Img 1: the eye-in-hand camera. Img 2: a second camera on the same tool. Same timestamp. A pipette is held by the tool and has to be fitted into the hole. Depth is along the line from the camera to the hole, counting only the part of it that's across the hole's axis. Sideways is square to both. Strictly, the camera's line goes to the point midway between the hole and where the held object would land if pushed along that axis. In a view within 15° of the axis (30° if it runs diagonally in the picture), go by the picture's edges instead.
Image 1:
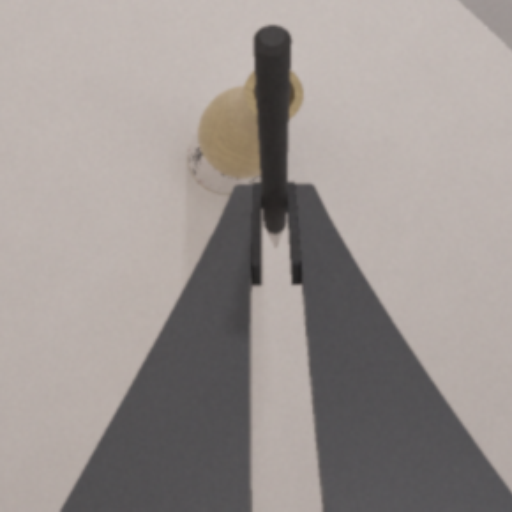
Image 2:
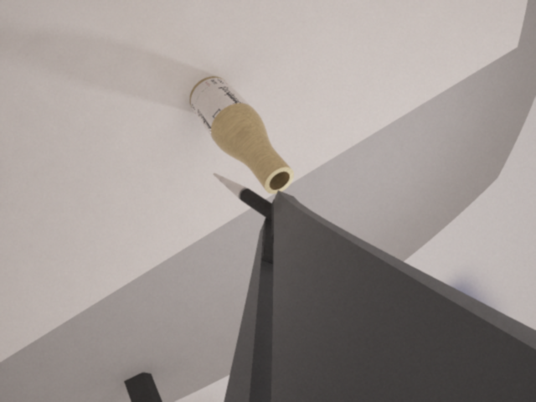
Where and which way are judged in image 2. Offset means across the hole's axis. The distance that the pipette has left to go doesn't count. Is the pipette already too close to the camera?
Yes

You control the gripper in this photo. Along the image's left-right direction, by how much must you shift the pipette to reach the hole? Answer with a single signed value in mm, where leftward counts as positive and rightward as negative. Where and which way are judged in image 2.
-23 mm

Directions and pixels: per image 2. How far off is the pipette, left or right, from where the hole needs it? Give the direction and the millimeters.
23 mm left

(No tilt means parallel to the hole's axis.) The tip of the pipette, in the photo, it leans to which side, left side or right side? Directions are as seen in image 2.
left

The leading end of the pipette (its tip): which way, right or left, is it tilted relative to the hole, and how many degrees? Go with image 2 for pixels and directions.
Left, 19°

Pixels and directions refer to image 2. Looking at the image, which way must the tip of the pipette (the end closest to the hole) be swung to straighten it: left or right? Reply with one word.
right
